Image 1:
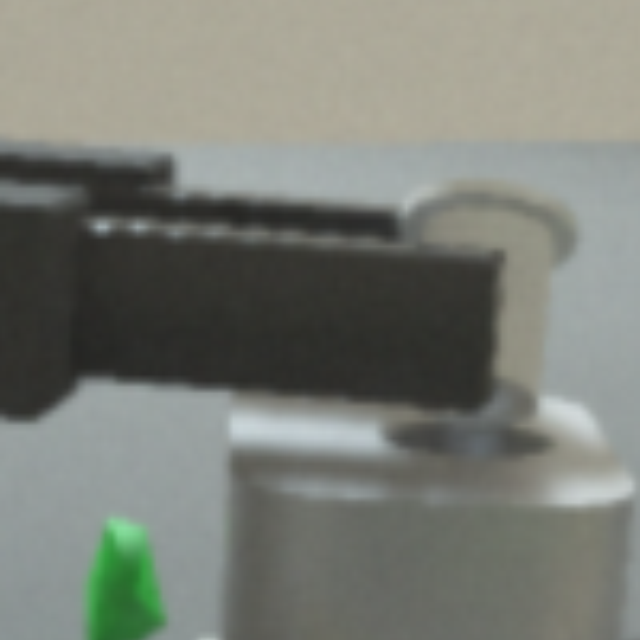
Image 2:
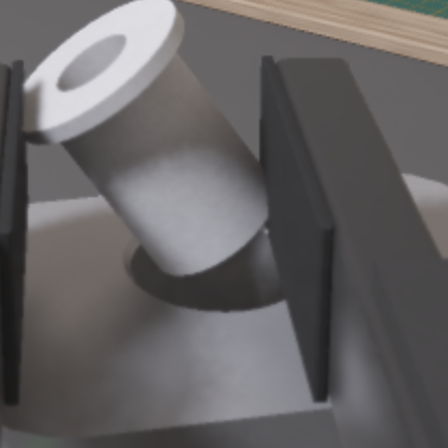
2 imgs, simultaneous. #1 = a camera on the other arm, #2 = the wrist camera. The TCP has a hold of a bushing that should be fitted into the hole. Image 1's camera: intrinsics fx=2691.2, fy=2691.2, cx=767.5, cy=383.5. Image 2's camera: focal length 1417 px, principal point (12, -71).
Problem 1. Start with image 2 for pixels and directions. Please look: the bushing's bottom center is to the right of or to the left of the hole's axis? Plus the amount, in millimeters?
0.2 mm left
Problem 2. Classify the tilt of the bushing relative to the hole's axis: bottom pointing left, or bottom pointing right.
Right
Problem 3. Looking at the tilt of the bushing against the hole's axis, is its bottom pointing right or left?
Right
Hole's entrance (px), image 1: (467, 438)
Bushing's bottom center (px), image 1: (471, 399)
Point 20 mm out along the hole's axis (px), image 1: (477, 277)
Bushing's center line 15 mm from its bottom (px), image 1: (483, 290)
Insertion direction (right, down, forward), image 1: [-0.08, 0.98, 0.17]
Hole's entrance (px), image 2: (216, 259)
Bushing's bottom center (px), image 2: (214, 222)
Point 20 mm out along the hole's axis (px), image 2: (218, 103)
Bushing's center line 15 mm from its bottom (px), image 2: (141, 126)
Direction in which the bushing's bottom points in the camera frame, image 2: [0.59, 0.77, 0.24]
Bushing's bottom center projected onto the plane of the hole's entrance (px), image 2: (214, 258)
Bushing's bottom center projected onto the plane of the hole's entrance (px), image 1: (469, 438)
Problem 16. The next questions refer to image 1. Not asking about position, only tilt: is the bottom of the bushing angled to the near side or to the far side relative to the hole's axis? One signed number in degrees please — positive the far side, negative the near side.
-34.3
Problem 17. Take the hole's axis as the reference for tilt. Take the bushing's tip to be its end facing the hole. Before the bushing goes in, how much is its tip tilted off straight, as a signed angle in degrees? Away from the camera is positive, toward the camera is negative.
-34.3°
